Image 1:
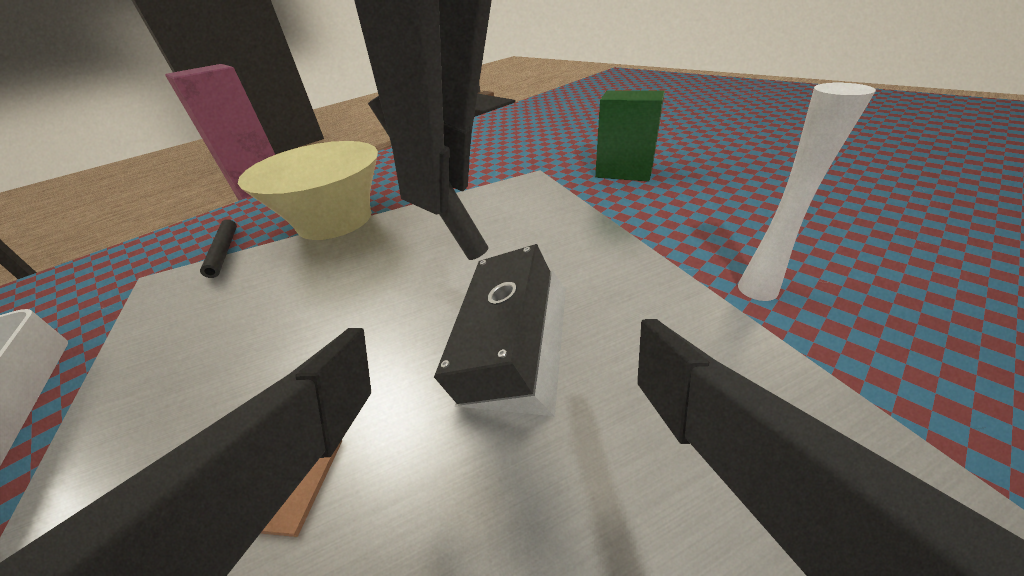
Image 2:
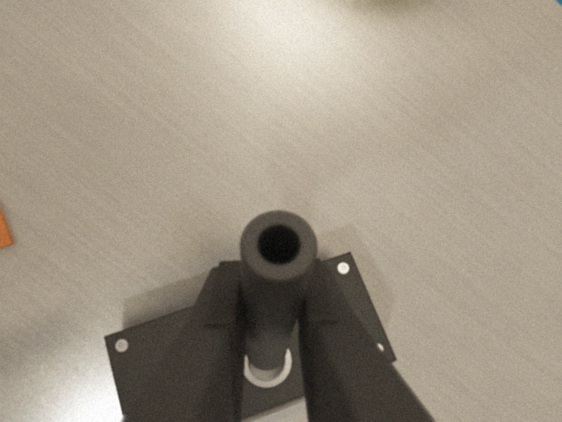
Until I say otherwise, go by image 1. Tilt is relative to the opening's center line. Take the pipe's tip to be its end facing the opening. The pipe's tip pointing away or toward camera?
toward
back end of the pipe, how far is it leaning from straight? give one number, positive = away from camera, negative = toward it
+4°
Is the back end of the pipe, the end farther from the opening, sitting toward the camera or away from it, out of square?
Away from it
